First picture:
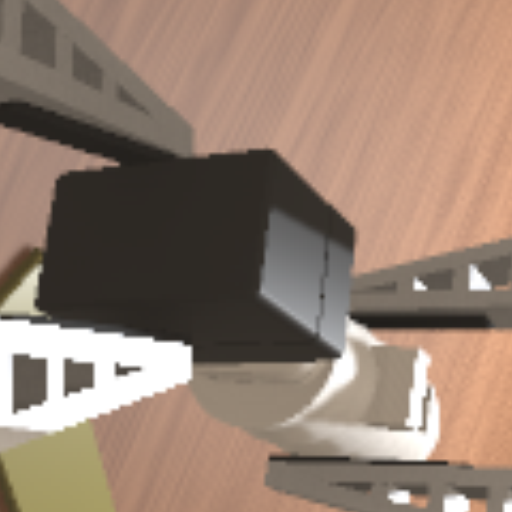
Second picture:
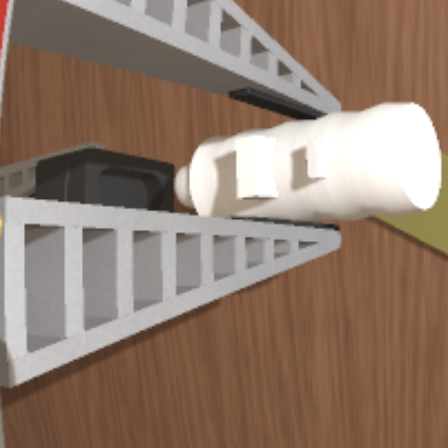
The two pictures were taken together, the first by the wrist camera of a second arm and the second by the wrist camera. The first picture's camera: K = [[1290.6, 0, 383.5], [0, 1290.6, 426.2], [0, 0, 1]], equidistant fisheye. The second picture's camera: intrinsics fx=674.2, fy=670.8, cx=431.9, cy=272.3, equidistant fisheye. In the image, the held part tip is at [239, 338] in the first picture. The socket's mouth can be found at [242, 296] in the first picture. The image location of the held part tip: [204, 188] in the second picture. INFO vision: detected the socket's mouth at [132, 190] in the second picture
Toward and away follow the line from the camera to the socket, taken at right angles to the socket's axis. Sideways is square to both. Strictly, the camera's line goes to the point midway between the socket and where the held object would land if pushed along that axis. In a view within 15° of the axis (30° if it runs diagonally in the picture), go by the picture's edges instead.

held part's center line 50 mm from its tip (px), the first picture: [363, 412]
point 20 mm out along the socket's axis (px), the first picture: [306, 342]
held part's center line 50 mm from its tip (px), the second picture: [382, 161]
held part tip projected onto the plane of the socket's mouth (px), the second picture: [158, 194]
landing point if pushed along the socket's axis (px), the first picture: [180, 300]
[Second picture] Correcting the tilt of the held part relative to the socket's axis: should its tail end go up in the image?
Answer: no
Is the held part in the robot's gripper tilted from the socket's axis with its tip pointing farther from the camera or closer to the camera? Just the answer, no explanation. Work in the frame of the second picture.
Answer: closer
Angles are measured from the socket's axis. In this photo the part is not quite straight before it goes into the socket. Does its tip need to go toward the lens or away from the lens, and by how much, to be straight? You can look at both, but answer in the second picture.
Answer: Away from the lens, 2°
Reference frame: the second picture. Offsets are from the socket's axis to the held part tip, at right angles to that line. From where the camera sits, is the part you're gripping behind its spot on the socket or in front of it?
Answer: Behind
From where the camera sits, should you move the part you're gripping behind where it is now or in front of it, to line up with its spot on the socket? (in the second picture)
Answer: In front
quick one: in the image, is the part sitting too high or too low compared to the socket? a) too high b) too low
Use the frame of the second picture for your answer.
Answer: b
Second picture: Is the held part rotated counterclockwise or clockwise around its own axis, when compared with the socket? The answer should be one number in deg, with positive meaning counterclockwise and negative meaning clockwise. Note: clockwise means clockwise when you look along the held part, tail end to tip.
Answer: 4
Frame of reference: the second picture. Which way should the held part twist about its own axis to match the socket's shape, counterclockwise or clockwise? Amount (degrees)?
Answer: clockwise, 4°
